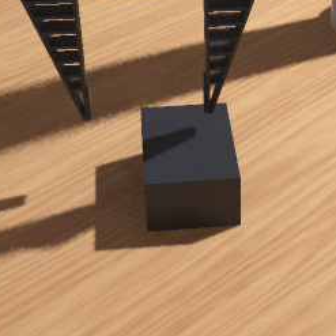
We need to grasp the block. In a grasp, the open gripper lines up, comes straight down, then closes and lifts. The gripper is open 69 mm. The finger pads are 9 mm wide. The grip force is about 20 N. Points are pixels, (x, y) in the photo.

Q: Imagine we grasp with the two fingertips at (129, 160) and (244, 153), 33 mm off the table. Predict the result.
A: It's held firmly, and lifts cleanly.
